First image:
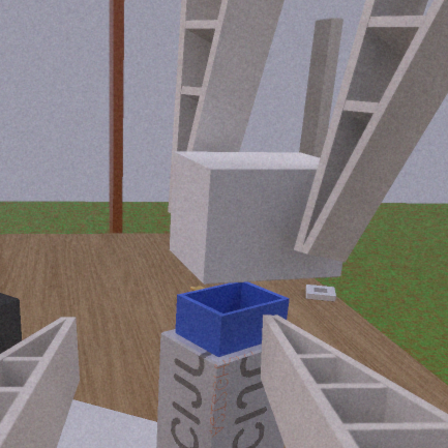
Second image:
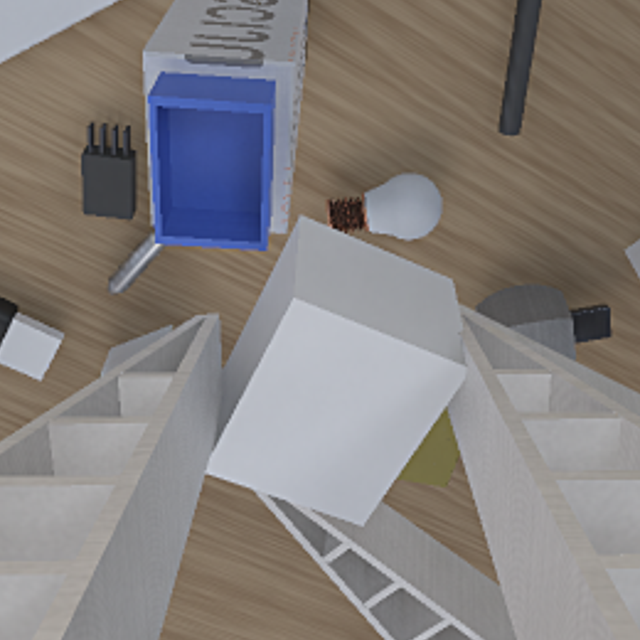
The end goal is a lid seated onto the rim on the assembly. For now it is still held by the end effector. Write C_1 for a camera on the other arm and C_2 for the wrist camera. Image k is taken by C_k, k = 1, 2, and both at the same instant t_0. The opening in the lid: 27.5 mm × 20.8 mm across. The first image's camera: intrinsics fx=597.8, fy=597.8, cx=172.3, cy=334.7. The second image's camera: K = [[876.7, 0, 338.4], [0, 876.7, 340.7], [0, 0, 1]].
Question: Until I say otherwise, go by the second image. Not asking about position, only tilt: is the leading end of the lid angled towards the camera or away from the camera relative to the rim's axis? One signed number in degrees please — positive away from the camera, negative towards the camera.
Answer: 0
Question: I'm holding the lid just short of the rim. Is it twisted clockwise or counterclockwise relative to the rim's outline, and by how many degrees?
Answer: Clockwise, 21 degrees.
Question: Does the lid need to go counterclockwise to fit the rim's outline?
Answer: Yes
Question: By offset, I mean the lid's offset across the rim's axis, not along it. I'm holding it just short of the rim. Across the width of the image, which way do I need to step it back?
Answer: To the left.
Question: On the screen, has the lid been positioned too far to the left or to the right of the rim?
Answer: It has been positioned too far to the right.
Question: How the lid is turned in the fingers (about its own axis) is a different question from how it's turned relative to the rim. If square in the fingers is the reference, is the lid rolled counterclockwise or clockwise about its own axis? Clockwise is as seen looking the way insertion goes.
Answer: Clockwise
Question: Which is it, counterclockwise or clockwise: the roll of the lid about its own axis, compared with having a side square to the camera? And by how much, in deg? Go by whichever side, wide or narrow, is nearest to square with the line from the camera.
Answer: Clockwise, 25°
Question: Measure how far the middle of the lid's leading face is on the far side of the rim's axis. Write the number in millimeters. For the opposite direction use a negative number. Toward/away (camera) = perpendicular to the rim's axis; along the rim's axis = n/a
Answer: 14.3
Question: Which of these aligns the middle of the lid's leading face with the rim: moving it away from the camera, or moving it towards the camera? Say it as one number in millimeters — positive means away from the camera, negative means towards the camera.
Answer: -14.3
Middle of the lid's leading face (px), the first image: [250, 263]
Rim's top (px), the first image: [233, 296]
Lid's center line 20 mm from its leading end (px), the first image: [259, 175]
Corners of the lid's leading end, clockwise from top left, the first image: [169, 250], [288, 246], [340, 277], [202, 284]
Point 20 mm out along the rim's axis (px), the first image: [239, 227]
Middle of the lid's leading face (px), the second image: [332, 328]
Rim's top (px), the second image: [210, 177]
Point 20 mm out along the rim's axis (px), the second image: [193, 234]
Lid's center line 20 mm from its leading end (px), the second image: [331, 407]
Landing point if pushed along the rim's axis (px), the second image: [332, 271]
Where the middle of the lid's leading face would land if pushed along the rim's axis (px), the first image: [243, 334]
